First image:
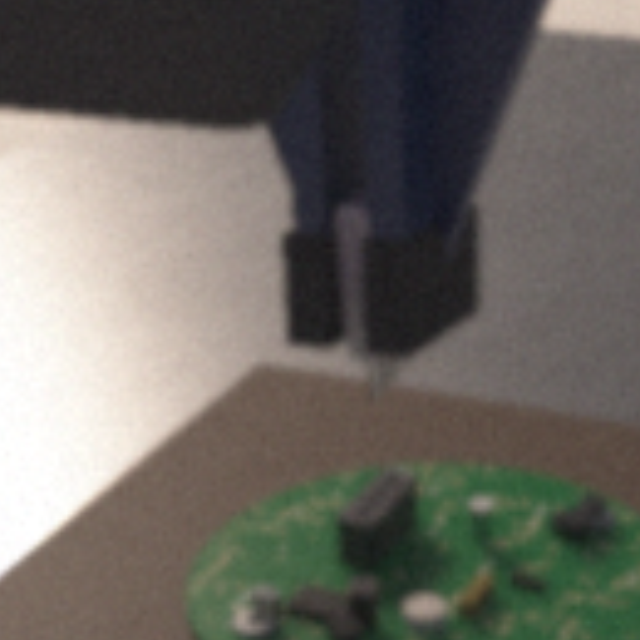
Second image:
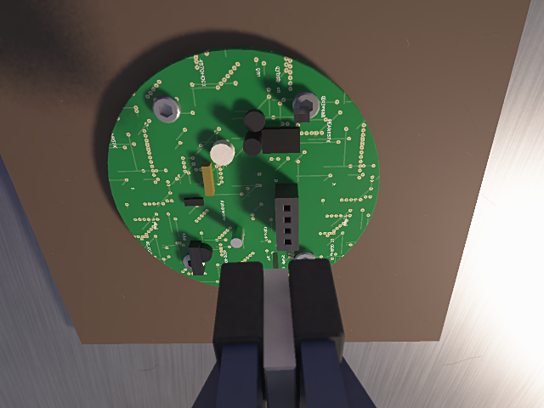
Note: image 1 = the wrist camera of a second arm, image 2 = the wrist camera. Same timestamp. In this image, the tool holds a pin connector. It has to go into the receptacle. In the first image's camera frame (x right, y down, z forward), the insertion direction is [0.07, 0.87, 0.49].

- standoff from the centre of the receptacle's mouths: 18.2 mm
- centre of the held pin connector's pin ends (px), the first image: [390, 386]
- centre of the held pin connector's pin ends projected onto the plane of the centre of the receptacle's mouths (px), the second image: [277, 225]
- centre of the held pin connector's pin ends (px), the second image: [275, 273]
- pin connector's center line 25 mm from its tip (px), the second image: [280, 380]
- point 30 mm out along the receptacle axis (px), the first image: [370, 306]
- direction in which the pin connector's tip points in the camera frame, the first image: [0.11, 0.88, 0.47]
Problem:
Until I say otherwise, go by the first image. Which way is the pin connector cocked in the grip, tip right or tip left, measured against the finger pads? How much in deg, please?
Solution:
Can't tell exactly from this view: somewhere between 19° left and 32° right. A closer look or another angle would help.
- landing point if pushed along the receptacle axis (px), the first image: [393, 499]
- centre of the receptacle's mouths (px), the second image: [287, 225]
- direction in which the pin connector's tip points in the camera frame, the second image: [-0.03, -0.50, 0.87]
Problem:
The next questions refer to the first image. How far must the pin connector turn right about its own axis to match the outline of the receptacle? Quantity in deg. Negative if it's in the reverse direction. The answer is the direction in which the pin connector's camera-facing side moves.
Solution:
0
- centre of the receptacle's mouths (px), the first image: [377, 496]
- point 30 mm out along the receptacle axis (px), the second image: [289, 315]
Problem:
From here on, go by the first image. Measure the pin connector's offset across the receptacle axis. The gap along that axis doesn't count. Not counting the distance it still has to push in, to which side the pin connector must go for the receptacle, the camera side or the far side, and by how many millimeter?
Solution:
To the far side, 1.2 mm.
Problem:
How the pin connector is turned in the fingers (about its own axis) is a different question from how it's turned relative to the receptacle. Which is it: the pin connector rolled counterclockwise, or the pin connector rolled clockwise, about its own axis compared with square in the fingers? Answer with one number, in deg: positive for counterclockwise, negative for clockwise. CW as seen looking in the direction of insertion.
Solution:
0
